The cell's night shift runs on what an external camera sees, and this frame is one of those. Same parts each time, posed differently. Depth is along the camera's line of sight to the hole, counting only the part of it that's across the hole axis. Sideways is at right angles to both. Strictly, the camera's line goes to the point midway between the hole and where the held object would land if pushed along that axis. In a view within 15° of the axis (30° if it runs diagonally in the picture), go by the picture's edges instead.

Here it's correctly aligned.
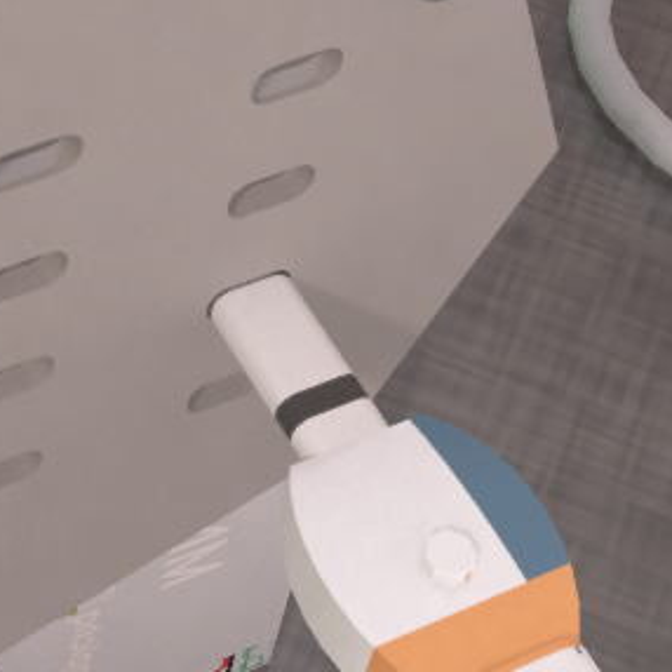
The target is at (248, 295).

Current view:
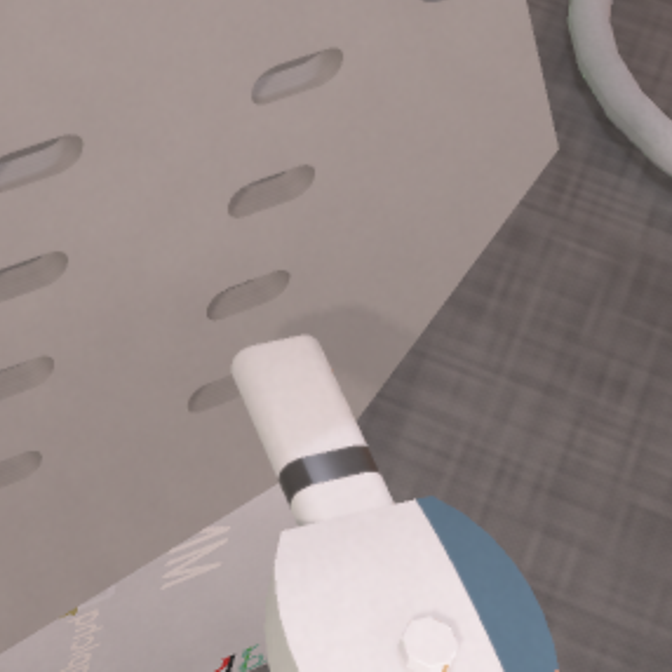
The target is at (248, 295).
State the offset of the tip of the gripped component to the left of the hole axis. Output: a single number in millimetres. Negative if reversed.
0.9
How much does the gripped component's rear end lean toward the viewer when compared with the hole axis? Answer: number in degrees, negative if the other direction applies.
5
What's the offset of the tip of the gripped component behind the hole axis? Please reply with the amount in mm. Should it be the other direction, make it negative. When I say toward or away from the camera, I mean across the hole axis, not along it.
-3.2

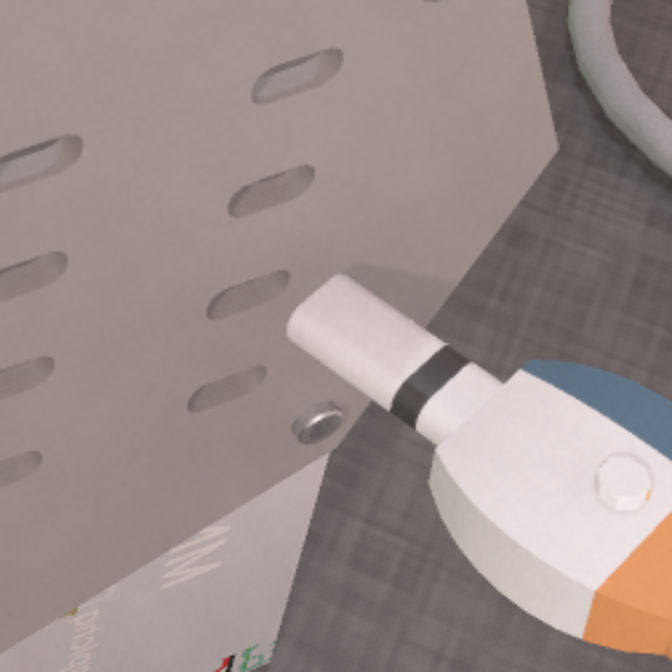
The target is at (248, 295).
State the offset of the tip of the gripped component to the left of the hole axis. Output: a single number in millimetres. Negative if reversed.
-4.1
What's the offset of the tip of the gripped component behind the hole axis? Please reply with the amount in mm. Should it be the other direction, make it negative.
-0.1

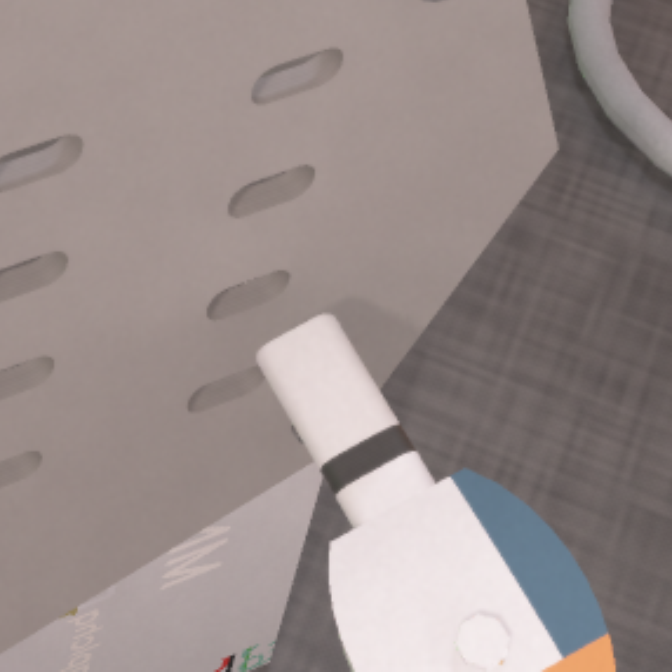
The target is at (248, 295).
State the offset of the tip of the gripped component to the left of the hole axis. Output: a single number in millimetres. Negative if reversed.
-1.3
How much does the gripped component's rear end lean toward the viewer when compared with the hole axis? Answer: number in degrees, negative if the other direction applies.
-10
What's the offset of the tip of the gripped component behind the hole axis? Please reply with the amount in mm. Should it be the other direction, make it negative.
2.1

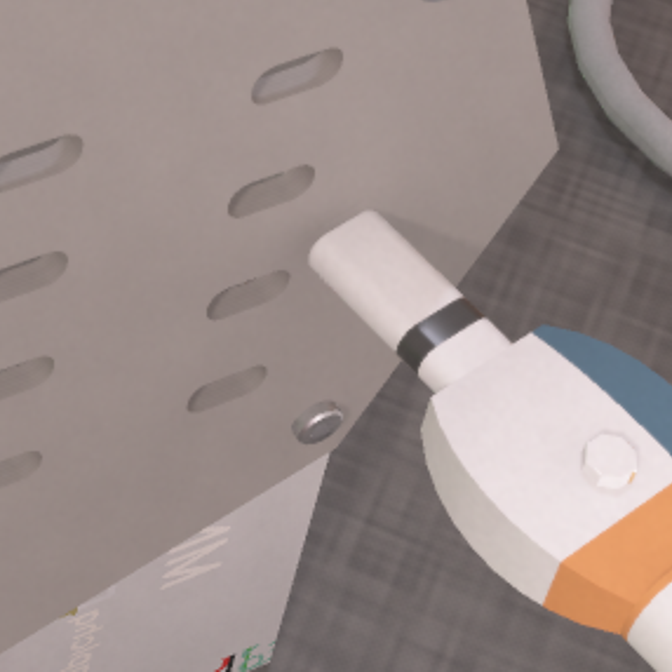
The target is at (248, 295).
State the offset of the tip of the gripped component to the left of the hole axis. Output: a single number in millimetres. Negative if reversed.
-9.0
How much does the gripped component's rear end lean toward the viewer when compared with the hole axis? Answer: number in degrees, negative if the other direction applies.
-5
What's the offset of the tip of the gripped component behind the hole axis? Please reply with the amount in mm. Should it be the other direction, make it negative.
-1.0

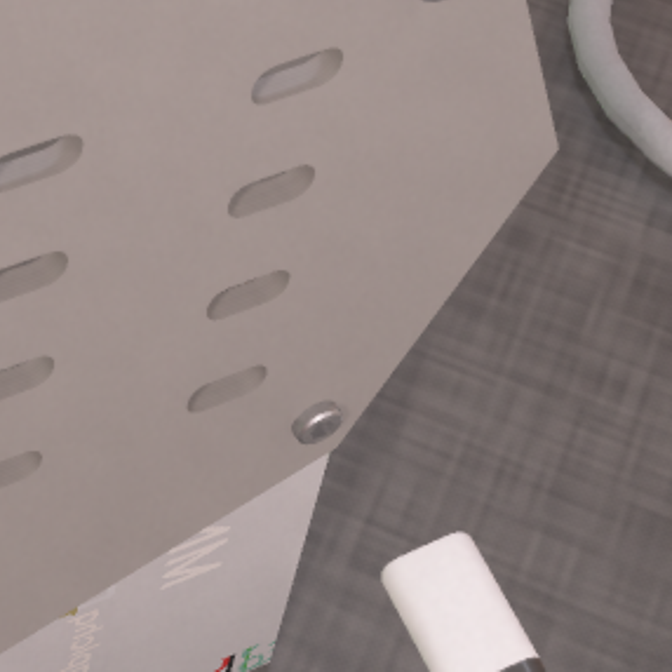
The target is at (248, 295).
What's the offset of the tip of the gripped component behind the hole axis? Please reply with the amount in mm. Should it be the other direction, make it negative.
-2.8

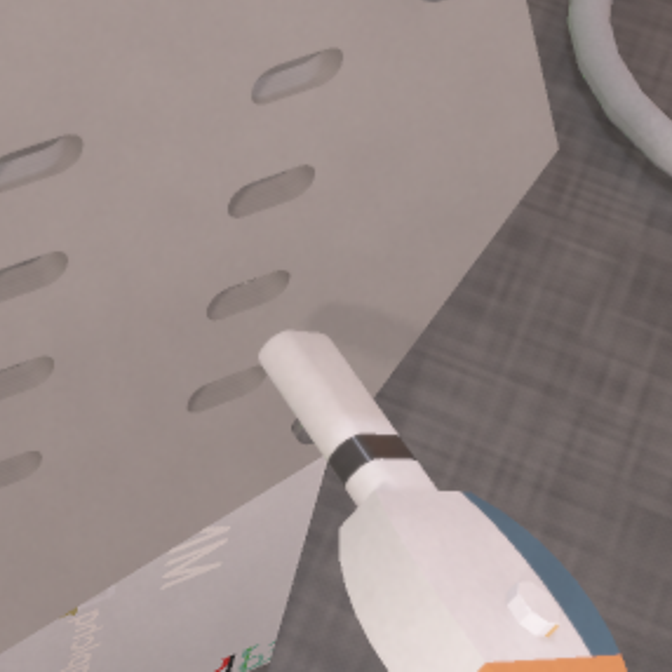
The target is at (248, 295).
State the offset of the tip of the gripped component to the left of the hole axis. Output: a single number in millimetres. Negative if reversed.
-0.7
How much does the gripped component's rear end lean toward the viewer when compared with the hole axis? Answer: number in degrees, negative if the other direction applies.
1
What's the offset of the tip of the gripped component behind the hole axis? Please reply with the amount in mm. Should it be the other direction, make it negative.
-1.7
